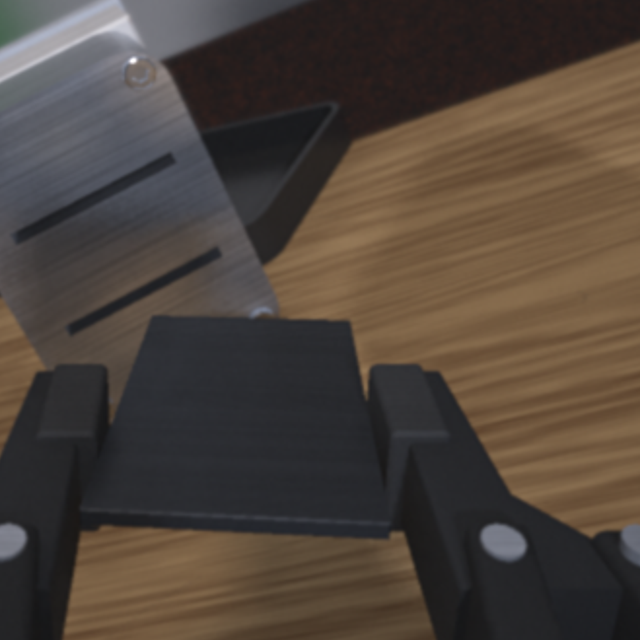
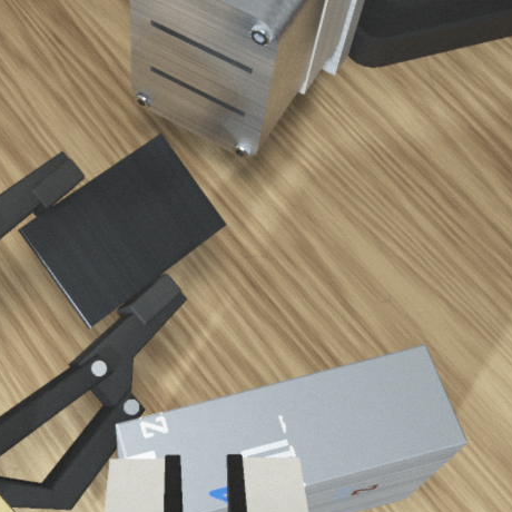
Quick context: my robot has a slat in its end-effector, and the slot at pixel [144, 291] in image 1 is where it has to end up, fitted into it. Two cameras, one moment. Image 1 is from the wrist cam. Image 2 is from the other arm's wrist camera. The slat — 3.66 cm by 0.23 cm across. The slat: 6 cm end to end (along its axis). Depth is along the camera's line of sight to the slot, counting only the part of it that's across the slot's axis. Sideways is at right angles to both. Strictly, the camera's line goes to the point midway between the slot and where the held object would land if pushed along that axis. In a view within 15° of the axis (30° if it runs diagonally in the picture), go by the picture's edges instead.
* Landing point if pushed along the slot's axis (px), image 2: (237, 115)
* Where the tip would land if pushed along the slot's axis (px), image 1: (214, 263)
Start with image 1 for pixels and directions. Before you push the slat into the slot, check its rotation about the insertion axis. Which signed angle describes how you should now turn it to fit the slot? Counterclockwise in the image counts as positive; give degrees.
+24°
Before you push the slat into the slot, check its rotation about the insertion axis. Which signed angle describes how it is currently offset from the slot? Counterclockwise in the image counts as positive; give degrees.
-24°
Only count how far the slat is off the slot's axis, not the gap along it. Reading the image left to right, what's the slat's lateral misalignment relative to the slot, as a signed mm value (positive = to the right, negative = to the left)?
+16.1 mm
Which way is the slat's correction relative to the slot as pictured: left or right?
Left
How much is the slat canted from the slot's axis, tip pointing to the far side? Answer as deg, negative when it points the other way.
10
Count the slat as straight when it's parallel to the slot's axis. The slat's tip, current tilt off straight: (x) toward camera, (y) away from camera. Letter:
y
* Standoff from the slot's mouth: 29.4 mm
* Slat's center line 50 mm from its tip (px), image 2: (78, 261)
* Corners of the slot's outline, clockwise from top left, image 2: (150, 65), (245, 112), (244, 117), (150, 70)
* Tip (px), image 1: (249, 322)
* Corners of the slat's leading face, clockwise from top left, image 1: (152, 314), (350, 319), (349, 331), (152, 326)
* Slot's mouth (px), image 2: (196, 91)
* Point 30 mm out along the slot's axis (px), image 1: (168, 357)
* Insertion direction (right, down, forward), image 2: [0.55, -0.76, 0.35]
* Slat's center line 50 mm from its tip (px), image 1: (236, 477)
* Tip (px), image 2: (192, 179)
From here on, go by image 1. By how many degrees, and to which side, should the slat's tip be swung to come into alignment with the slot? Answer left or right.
15 degrees, left
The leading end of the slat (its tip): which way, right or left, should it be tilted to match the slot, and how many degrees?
Left, 15°
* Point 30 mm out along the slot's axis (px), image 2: (149, 155)
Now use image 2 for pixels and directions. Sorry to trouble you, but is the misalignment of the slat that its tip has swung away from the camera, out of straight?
Yes
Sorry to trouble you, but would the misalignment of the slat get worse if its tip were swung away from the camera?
Yes
